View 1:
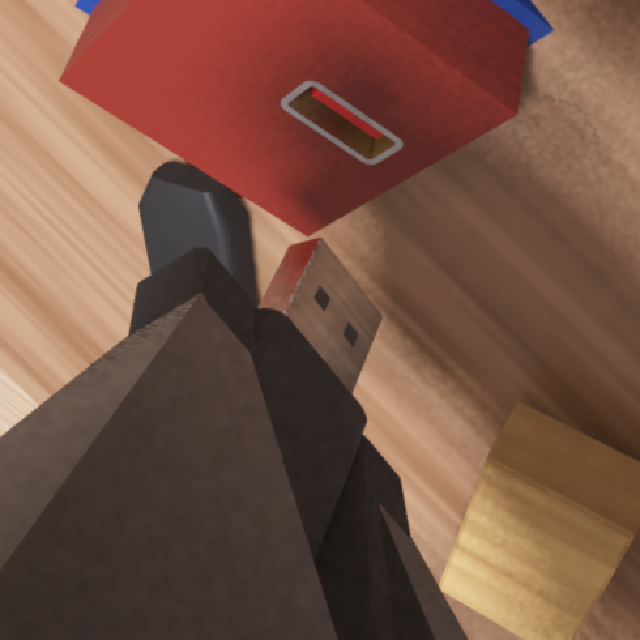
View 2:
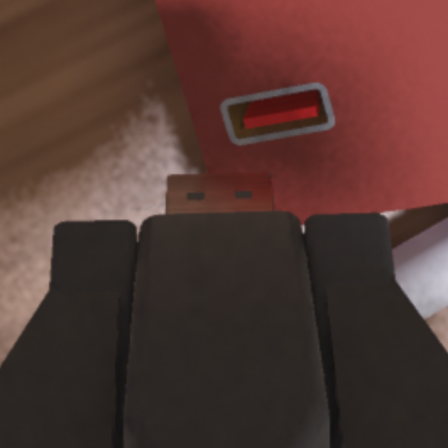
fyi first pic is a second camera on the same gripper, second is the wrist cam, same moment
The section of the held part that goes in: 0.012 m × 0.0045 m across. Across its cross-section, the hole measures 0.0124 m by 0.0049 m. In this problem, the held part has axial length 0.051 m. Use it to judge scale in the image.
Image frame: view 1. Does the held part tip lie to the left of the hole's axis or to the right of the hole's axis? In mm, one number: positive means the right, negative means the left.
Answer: 3.6

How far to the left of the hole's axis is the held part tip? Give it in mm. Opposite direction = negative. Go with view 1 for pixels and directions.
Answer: -3.6

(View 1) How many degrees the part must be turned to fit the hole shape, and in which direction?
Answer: 14° counterclockwise

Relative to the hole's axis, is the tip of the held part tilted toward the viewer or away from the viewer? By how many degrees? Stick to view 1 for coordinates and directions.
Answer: 8° away

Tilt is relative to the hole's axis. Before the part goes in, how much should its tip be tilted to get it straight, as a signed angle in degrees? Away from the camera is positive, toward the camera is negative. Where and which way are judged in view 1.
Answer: -8°

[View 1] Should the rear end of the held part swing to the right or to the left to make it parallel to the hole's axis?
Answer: Right

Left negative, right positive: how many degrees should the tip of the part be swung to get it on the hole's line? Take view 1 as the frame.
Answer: -8°

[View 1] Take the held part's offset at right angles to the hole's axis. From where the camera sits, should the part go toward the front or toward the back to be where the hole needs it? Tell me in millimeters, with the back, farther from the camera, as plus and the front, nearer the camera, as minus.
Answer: -2.1 mm

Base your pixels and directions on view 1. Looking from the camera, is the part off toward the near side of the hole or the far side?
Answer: Far side

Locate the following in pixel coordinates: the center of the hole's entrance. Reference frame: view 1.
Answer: (341, 123)

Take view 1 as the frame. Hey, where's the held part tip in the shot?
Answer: (337, 280)

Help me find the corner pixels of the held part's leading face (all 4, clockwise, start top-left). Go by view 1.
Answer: (288, 244), (322, 235), (384, 315), (350, 322)

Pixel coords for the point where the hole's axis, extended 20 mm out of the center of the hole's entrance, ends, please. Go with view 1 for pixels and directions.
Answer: (303, 268)

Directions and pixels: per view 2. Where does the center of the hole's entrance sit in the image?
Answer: (277, 114)

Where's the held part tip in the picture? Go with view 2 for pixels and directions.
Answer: (219, 189)

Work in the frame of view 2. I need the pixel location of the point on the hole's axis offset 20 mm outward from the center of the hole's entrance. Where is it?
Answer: (252, 188)

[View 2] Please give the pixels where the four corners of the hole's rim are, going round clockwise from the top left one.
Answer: (226, 105), (319, 87), (329, 123), (236, 139)

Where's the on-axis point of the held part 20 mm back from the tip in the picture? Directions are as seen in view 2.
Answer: (222, 281)

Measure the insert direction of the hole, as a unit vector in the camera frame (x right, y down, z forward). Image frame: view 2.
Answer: [0.20, -0.31, 0.93]

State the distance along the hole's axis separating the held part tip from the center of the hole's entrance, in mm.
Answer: 19.0

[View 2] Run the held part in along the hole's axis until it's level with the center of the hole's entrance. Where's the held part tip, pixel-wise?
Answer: (246, 119)

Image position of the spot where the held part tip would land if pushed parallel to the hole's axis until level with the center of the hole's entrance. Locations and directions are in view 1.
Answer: (369, 142)

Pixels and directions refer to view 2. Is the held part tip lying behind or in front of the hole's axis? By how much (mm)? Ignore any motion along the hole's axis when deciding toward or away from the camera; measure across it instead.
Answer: 2.3 mm behind

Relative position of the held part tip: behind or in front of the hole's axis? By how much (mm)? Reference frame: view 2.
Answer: 2.3 mm behind
